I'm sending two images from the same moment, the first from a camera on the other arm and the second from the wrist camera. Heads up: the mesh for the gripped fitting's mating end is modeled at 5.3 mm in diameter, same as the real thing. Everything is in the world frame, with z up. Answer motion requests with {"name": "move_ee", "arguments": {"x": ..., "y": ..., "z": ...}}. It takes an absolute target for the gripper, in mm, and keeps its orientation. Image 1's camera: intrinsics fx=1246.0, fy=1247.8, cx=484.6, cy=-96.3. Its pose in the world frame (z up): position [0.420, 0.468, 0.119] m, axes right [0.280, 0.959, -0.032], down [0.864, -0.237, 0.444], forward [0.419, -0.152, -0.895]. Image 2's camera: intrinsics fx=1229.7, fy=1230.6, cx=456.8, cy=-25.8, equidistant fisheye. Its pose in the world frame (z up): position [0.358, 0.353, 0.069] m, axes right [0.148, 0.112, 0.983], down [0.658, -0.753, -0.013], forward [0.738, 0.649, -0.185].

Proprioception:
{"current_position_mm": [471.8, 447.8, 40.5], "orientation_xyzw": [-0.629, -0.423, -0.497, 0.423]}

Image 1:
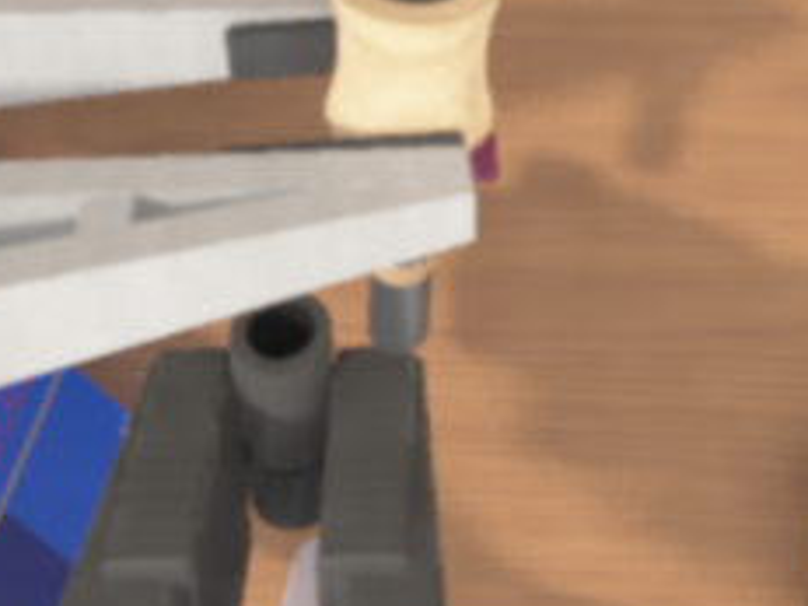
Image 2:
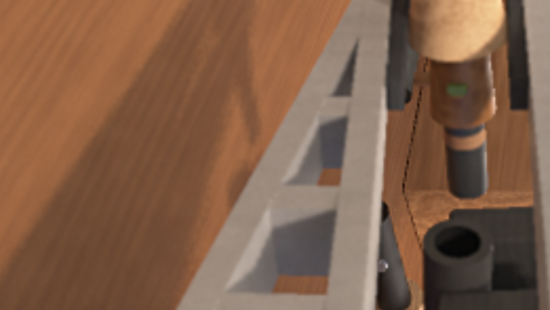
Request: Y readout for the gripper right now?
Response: 447.8
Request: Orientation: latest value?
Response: [-0.629, -0.423, -0.497, 0.423]
